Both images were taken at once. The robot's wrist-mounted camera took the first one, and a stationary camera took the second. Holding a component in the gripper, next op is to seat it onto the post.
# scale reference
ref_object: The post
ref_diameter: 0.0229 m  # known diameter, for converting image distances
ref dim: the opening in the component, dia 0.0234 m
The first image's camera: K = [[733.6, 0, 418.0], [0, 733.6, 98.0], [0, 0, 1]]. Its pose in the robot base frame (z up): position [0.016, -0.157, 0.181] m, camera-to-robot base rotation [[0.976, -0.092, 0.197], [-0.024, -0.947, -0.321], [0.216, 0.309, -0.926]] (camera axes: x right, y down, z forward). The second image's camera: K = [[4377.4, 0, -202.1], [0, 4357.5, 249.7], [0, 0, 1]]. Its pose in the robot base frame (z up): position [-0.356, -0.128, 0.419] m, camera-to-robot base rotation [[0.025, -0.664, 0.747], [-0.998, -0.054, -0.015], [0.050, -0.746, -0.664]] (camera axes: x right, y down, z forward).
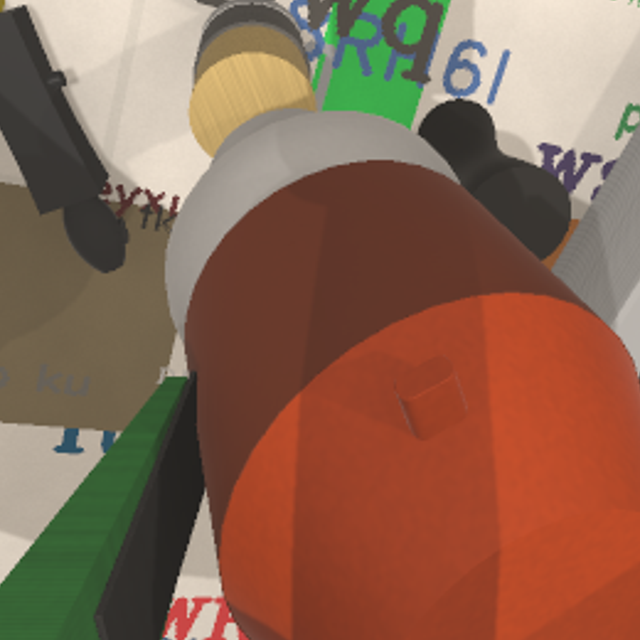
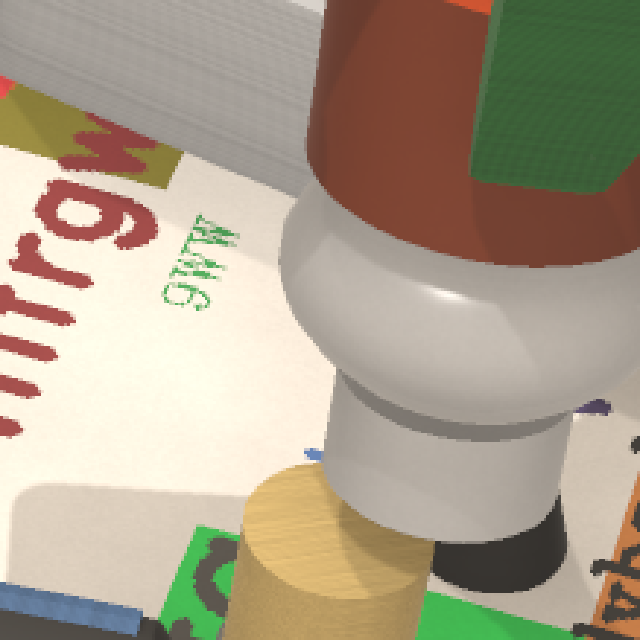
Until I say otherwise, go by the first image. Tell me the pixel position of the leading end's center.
(285, 180)

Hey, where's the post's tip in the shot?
(254, 113)

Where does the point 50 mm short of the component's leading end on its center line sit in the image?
(373, 344)

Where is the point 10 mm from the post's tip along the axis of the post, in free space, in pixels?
(254, 132)

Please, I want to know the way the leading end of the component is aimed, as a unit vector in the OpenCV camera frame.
[-0.37, -0.30, 0.88]

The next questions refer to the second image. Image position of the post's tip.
(338, 529)

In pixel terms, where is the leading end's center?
(439, 475)

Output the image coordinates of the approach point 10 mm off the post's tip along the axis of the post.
(350, 470)

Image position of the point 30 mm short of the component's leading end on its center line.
(476, 263)

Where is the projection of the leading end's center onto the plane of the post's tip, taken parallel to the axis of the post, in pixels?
(432, 508)

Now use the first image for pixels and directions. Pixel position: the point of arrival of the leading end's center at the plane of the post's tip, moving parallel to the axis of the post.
(284, 168)

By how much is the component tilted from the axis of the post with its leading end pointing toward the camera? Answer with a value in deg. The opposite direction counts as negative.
+0.6

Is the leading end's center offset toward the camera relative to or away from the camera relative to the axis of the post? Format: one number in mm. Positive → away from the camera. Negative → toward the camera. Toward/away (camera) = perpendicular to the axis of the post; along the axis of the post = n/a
+11.5

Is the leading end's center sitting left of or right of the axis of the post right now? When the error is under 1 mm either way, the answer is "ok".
right

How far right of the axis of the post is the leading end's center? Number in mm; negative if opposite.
+4.7

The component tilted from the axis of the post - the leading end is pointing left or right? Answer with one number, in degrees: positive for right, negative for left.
-9.5

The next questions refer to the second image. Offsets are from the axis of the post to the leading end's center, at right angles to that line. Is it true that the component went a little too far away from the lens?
Yes
